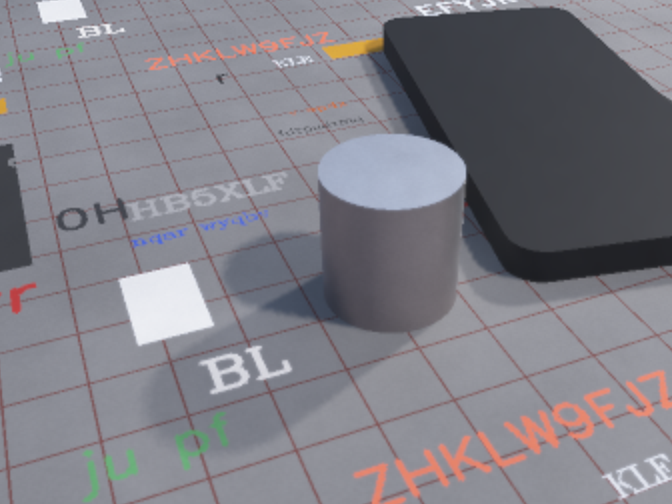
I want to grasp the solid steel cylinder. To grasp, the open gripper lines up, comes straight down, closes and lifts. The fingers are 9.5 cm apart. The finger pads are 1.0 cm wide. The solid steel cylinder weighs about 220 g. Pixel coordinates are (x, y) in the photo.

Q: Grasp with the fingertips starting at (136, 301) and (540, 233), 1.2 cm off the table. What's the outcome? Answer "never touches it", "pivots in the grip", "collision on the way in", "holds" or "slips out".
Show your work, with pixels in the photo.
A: Way in: clear.
The fingers overlap it by 2.1 cm from their tips.
Width at the pads: 3.2 cm
Once gripped, the pads press on it head-on.
Weight: about 220 g
Center of mass: (391, 232), 0.4 cm horizontally from the middle of where it's gripped
The pads can hold that.
Answer: holds
